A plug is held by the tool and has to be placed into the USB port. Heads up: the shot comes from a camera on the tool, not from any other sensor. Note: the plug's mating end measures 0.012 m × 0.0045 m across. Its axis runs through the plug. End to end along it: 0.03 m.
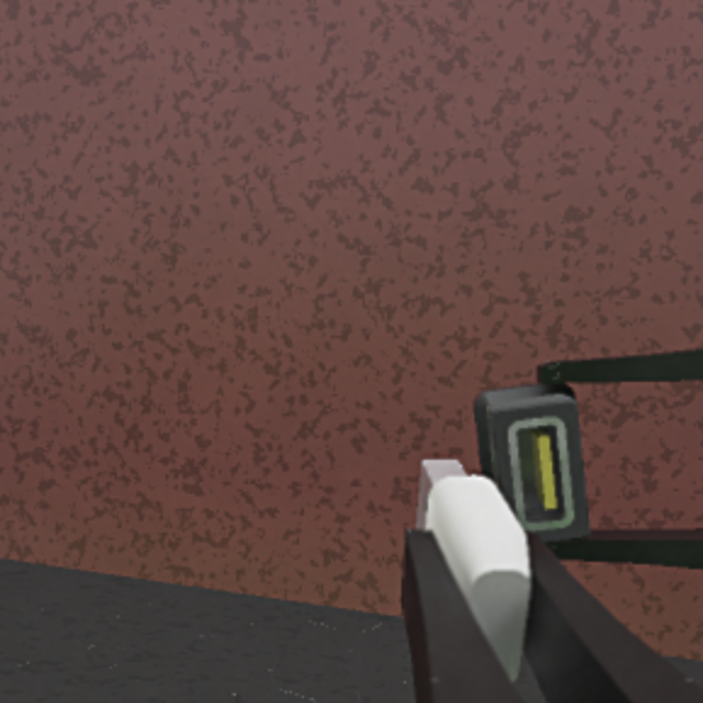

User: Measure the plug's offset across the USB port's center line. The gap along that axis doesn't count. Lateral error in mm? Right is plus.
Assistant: -13.6 mm
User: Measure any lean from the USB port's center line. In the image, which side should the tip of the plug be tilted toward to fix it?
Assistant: Right
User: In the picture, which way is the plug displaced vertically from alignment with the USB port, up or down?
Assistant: Down
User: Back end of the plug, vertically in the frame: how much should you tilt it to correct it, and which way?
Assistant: 15°, up
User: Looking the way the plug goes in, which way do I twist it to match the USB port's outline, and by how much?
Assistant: Counterclockwise, 10°
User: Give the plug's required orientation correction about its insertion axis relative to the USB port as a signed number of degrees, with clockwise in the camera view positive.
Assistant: -10°
